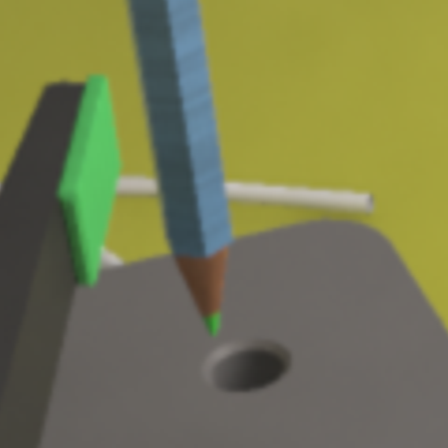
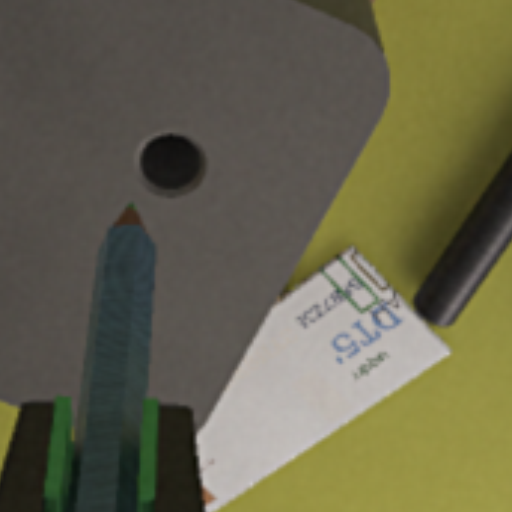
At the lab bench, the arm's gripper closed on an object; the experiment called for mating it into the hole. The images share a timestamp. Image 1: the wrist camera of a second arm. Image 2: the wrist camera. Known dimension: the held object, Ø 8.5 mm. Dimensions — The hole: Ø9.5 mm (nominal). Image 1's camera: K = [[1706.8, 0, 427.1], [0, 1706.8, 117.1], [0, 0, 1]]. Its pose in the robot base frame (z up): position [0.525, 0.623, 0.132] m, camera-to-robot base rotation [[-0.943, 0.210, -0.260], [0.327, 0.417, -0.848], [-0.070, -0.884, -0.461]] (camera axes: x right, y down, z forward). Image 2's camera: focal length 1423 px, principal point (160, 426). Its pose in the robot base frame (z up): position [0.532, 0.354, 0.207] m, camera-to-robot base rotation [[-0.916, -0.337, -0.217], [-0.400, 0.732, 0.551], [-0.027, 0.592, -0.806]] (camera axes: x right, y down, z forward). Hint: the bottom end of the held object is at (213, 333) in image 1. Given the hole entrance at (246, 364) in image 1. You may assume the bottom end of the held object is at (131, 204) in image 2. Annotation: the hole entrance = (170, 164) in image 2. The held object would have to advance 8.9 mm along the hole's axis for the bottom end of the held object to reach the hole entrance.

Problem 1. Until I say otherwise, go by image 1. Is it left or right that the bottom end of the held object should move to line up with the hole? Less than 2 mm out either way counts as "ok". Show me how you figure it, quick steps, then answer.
Leading end at (213, 333), hole at (246, 364)
Gap along the axis ≈ 8.9 mm
Pushed straight in, it lands at (222, 392)
Its miss has a component of 28.5 px left
Scale that way ≈ 8.04 px/mm
Offset = 28.5 / 8.04 = 3.5 mm
Answer: Right
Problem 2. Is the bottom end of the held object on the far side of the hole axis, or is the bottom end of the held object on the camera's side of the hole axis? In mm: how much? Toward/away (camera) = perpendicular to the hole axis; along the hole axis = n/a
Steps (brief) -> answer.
Image 1: leading end at (213, 333), hole at (246, 364)
Image 2: leading end at (131, 204), hole at (170, 164)
Let g be the gap along the axis, d the offset away from image 1's camera, and s the offset to the right in image 1
s ≈ -3.5 mm
In image 1 it looks 4.4 mm out along the axis: 0.82 g + 0.57 d + 0.01 s = 4.4
In image 2 it looks 6.2 mm out along the axis: 0.44 g - 0.78 d + 0.45 s = 6.2
Solving: g = 8.9 mm, d = -5.0 mm
Answer: Camera's side, 5.0 mm
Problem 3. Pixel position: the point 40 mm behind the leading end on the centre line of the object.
(167, 35)
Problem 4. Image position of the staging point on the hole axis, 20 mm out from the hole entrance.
(227, 230)
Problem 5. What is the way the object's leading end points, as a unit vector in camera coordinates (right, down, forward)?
[0.07, 0.88, 0.46]
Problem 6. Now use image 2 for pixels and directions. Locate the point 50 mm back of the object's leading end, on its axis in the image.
(113, 393)
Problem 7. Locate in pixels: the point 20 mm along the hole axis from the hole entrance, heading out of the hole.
(167, 226)
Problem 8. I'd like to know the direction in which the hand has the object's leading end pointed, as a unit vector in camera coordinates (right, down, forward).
[0.03, -0.59, 0.81]
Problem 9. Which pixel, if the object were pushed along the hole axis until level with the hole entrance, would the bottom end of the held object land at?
(133, 178)
